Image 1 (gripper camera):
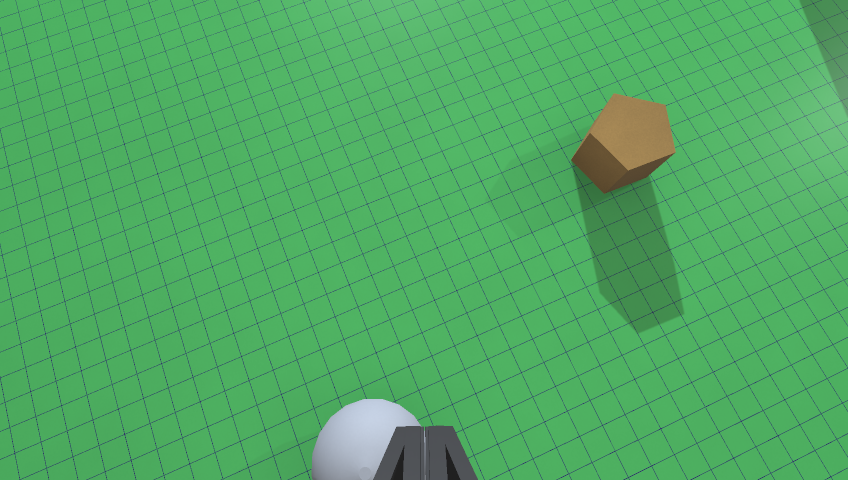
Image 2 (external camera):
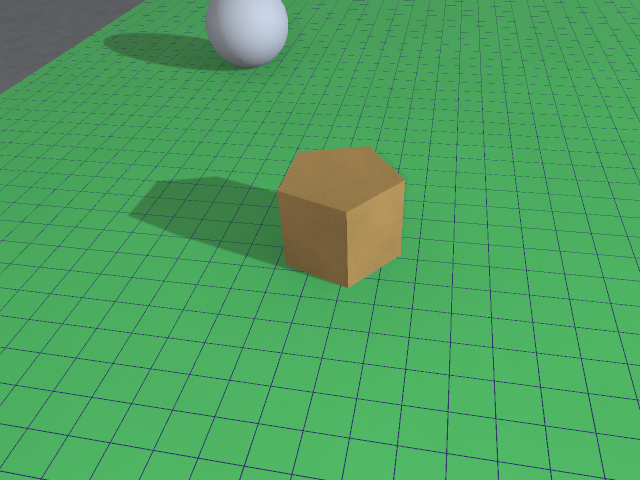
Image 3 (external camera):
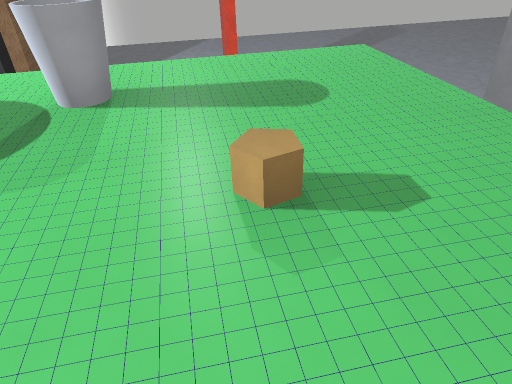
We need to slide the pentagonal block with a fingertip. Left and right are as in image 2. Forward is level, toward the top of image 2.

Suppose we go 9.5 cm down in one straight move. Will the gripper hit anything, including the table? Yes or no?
No
